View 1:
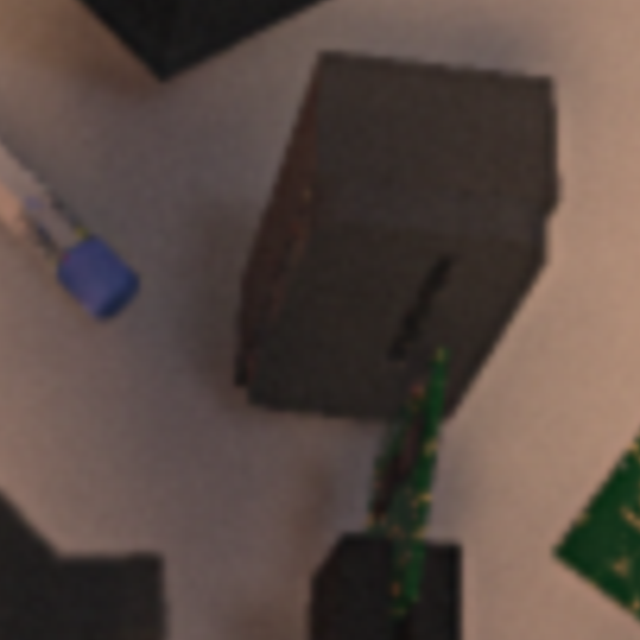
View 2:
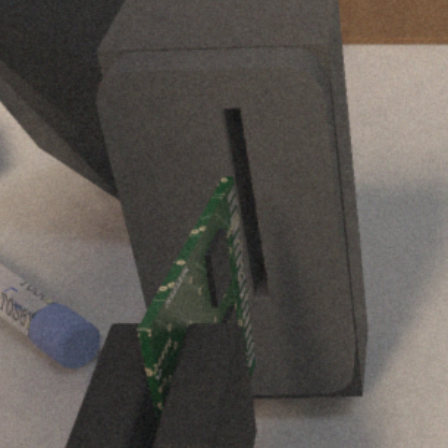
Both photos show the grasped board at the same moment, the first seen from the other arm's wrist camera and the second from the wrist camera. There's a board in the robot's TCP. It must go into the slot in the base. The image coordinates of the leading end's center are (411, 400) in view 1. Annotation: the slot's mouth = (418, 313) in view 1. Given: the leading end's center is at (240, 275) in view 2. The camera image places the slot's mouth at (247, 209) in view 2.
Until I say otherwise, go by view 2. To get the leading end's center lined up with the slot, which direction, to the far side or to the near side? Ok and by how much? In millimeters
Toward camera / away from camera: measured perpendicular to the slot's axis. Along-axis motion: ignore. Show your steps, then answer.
View 2: leading end at (240, 275), slot at (247, 209)
View 1: leading end at (411, 400), slot at (418, 313)
Let g be the gap along the axis, d the offset away from view 2's camera, and s the offset to the right in view 2
s ≈ 1.4 mm
In view 2 it looks 10.7 mm out along the axis: 0.55 g + 0.84 d - 0.01 s = 10.7
In view 1 it looks 13.8 mm out along the axis: 0.89 g + 0.39 d + 0.25 s = 13.8
Solving: g = 13.4 mm, d = 4.0 mm
=> 4.0 mm to the near side
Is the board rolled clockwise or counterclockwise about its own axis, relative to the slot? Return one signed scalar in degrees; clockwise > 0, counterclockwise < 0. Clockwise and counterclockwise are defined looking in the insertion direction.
2
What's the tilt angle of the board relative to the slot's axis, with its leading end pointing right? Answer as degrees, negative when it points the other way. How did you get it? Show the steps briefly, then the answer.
Leading end at (240, 275)
10 mm back along its center line: (224, 309)
If it were straight, that would be at (232, 312)
The difference has a component of 7.7 px left
At about 6.46 px/mm, that's 7.7 / 6.46 = 1.2 mm
Its back end leans asin(1.2 / 10) = 7° that way, so its leading end points right
=> 7
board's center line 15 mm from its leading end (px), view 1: (399, 485)
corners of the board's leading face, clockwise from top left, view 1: (439, 345), (449, 347), (385, 450), (376, 448)
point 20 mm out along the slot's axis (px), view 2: (231, 277)
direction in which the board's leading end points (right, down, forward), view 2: [0.11, -0.59, 0.80]
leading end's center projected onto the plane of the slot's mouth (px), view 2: (251, 230)
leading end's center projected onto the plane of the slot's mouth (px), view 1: (412, 325)
